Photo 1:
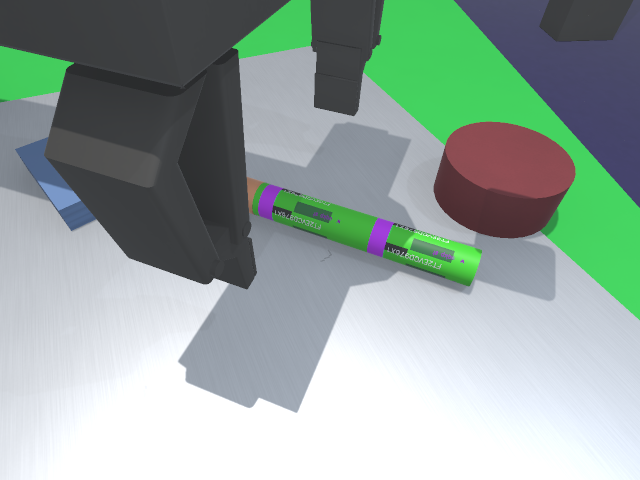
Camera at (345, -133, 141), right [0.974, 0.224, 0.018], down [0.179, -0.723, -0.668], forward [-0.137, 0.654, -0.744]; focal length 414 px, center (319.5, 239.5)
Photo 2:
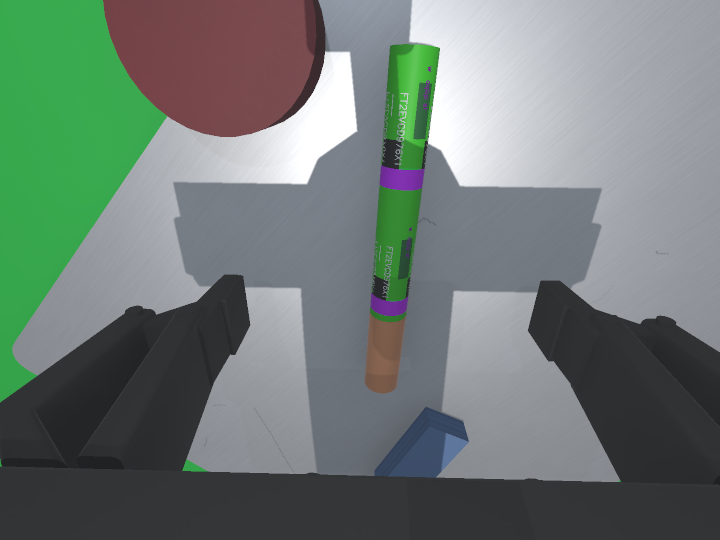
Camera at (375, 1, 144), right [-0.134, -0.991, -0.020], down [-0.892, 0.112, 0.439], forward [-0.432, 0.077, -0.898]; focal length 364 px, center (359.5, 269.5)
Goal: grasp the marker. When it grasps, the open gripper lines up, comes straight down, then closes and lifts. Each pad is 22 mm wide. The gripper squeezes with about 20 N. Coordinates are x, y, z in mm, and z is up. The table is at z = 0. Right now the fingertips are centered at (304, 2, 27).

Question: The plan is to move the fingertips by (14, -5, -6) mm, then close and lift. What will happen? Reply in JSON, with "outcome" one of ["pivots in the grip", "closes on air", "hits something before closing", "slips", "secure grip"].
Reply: {"outcome": "closes on air"}

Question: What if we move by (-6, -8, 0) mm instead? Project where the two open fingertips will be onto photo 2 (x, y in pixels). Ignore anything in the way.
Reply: (270, 311) and (553, 317)

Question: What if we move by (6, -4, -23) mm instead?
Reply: (269, 258) and (522, 263)

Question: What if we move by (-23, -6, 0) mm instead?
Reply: (278, 348) and (545, 354)

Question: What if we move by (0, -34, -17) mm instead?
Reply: (338, 271) and (601, 275)
